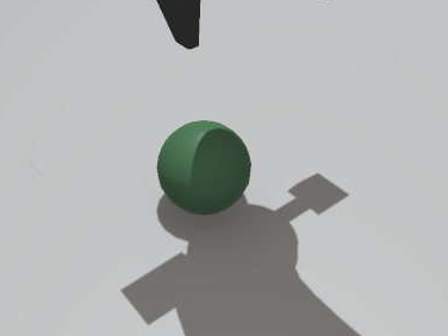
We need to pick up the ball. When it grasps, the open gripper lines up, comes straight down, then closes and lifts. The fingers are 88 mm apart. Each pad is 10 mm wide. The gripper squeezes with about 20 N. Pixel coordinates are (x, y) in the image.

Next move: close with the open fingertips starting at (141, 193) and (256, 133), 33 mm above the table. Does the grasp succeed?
Yes.
